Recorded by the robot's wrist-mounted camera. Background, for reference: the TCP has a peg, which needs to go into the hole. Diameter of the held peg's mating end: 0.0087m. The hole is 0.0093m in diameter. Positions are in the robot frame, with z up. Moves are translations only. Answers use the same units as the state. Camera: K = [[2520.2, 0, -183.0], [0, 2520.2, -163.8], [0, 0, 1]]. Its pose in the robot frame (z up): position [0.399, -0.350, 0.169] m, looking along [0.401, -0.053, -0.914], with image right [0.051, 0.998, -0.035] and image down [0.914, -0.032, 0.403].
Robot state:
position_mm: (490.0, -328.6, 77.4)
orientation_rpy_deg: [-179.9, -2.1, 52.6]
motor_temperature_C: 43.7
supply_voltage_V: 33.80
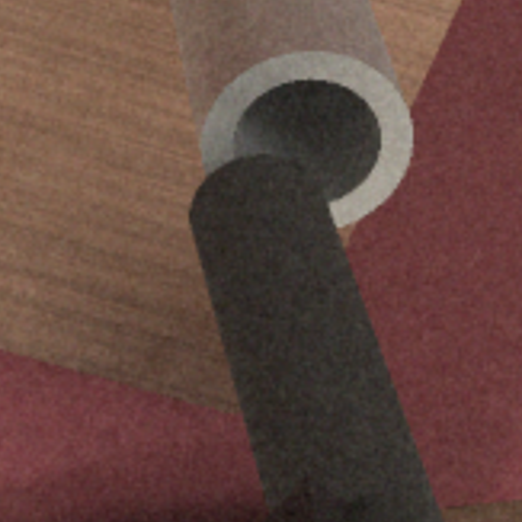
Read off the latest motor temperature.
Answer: 43.7 C
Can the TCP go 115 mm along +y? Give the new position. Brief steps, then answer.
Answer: Now at (490.0, -328.6, 77.4)
Move by (0.0, 115.0, 0.0)
x: 490.0 + 0.0 = 490.0
y: -328.6 + 115.0 = -213.6
z: 77.4 + 0.0 = 77.4
Answer: (490.0, -213.6, 77.4)
